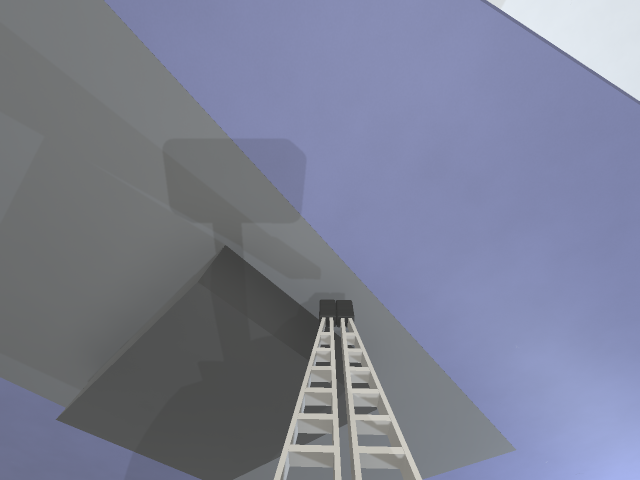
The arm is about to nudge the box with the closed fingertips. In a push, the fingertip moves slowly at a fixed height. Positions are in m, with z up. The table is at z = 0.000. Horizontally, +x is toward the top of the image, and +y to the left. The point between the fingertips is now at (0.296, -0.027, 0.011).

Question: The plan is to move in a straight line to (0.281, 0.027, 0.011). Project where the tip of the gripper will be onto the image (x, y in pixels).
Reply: (252, 321)

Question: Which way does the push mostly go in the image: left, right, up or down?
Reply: left

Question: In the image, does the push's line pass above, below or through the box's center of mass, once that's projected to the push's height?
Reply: Above it

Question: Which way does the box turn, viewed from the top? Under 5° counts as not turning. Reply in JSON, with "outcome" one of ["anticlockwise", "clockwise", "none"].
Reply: {"outcome": "anticlockwise"}
